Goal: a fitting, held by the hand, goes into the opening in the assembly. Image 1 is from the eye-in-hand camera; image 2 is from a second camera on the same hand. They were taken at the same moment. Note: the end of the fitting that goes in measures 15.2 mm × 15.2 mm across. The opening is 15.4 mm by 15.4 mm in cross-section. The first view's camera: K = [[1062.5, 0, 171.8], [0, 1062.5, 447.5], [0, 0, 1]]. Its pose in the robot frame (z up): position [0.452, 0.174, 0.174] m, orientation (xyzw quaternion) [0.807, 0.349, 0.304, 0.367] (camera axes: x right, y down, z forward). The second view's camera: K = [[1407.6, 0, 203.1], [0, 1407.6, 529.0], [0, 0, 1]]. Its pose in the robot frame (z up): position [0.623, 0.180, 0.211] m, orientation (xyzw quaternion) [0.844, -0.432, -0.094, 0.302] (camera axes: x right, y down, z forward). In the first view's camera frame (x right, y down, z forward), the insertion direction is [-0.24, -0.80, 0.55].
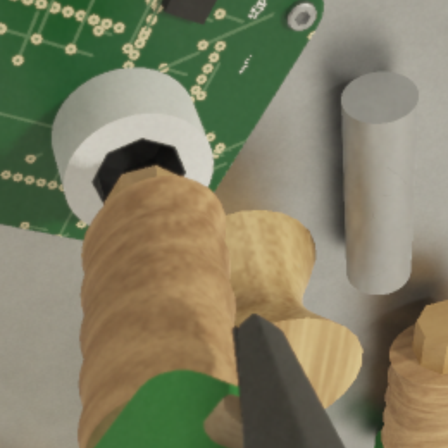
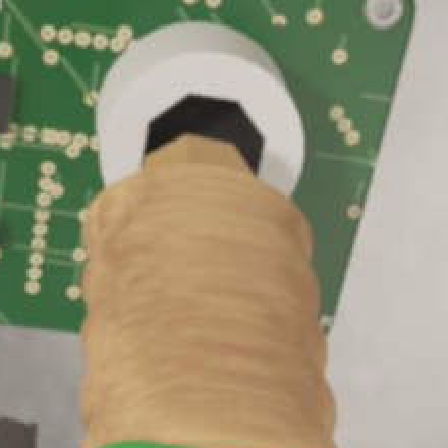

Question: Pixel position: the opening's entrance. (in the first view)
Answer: (139, 177)
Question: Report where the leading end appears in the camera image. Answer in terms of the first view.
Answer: (151, 203)
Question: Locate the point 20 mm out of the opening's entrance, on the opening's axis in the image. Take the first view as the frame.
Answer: (164, 254)
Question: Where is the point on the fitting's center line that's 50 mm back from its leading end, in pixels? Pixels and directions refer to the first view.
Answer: (160, 410)
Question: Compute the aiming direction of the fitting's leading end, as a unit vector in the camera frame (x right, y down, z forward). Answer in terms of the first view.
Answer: [-0.04, -0.75, 0.65]
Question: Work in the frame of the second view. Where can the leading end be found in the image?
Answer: (194, 185)
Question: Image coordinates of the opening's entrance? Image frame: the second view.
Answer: (202, 154)
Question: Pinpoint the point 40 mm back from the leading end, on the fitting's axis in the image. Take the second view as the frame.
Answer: (208, 396)
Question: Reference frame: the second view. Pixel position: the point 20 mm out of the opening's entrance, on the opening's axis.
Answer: (218, 215)
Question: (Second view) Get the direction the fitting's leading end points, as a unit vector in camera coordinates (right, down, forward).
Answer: [-0.04, -0.75, 0.65]
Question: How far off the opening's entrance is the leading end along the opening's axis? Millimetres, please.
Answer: 9.2 mm
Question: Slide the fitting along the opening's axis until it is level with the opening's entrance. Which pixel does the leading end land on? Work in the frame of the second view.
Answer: (188, 158)
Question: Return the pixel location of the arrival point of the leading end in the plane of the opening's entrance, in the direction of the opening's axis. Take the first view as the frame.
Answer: (139, 168)
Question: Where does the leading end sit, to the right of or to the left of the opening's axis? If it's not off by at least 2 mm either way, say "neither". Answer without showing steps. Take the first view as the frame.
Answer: neither
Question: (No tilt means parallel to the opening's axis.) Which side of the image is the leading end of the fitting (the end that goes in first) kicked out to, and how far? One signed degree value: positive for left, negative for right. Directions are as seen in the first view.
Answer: -9°
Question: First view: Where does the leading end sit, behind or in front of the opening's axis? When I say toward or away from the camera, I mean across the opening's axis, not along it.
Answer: In front
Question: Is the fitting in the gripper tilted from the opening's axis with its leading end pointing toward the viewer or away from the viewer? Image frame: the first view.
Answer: Away
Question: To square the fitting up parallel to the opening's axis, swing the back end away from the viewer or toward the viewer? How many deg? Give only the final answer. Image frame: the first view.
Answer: Away, 9°
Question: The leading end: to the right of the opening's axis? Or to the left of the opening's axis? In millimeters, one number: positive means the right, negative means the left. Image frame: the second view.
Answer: -2.0
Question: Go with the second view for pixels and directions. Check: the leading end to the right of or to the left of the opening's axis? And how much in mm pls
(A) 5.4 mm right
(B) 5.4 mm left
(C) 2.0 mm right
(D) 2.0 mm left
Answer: D
